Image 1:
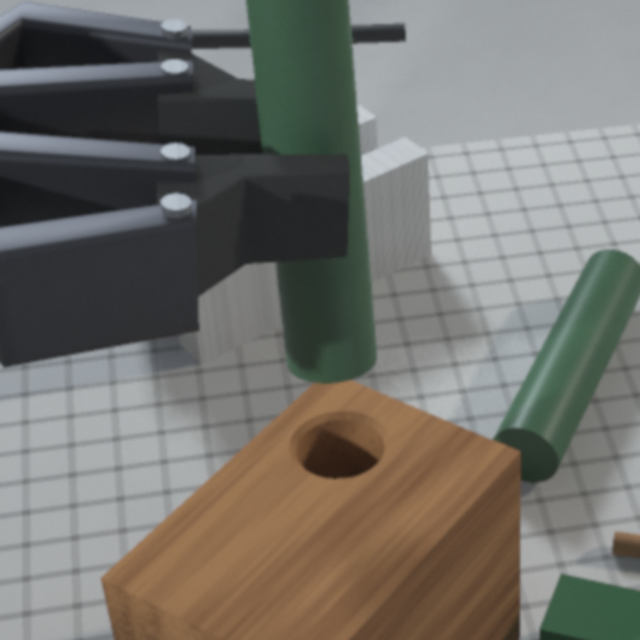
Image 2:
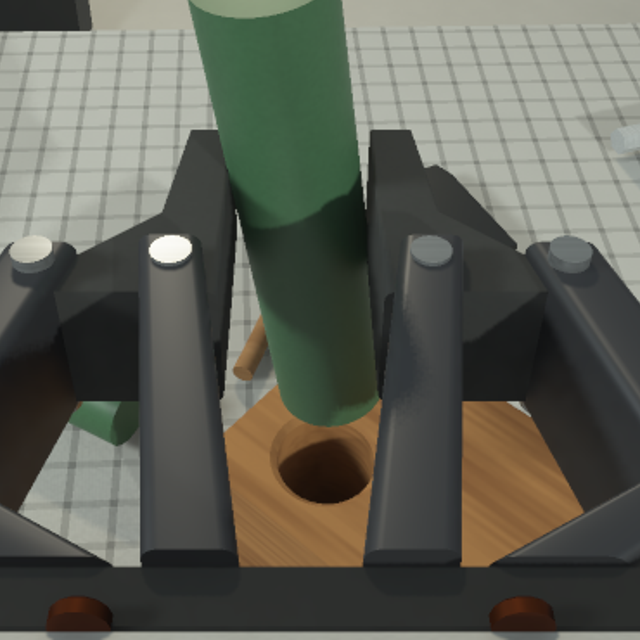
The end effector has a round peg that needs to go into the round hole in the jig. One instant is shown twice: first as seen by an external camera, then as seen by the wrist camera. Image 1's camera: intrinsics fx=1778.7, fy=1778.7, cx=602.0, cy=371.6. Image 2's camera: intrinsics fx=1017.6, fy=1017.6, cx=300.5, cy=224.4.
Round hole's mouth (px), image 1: [340, 444]
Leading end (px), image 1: [332, 359]
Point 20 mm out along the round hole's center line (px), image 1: [333, 365]
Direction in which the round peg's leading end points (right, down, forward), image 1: [0.00, 0.85, 0.53]
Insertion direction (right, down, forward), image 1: [-0.03, 0.76, 0.65]
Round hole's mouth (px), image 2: [326, 456]
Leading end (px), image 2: [331, 382]
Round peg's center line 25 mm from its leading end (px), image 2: [313, 277]
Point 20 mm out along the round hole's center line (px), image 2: [331, 387]
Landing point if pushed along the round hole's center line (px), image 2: [326, 457]
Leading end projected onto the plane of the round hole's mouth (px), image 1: [339, 444]
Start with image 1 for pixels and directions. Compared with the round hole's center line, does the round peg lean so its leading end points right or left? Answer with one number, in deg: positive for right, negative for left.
0
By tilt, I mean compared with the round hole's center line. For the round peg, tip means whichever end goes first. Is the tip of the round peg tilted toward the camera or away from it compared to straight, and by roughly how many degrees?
Toward the camera, 8°
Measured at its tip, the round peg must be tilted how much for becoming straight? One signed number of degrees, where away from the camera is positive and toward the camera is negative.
+8°
